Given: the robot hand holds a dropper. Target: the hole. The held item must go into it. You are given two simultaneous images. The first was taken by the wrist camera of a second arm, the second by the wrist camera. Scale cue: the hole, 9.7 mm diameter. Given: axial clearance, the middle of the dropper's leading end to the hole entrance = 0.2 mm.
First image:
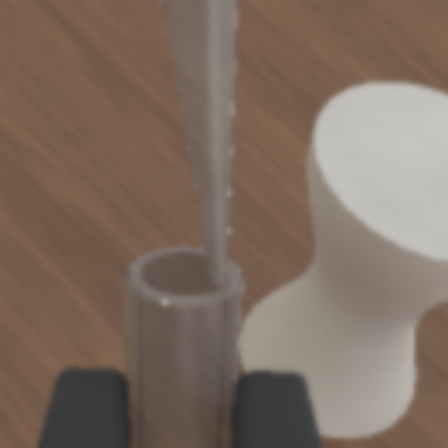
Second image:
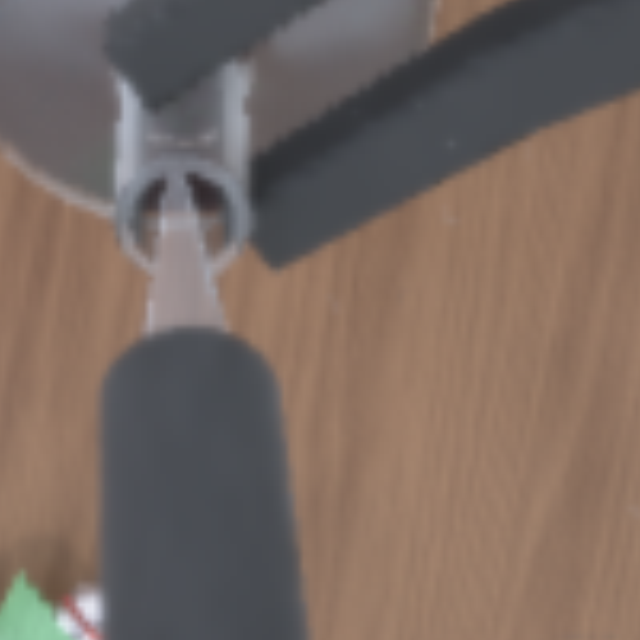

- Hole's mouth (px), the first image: (184, 273)
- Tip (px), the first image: (218, 281)
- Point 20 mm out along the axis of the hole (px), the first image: (188, 102)
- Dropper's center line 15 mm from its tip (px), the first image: (210, 152)
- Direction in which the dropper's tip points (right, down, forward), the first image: [0.08, 0.85, 0.52]
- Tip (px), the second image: (176, 181)
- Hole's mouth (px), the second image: (182, 221)
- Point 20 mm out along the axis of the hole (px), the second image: (181, 314)
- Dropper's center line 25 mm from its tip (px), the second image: (184, 319)
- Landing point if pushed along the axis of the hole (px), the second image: (176, 180)
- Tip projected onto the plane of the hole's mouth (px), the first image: (218, 283)

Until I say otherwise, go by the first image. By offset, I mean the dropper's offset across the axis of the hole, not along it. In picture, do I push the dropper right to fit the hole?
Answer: No

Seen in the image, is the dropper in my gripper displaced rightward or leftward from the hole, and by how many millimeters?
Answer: Rightward, 3.7 mm

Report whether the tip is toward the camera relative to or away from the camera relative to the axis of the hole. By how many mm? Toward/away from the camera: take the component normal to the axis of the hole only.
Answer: Toward, 1.9 mm

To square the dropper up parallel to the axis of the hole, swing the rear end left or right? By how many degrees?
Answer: Right, 5°

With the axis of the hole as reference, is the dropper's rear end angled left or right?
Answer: Left

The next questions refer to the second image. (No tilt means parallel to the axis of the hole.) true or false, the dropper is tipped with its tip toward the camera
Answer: true

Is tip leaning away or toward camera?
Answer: toward
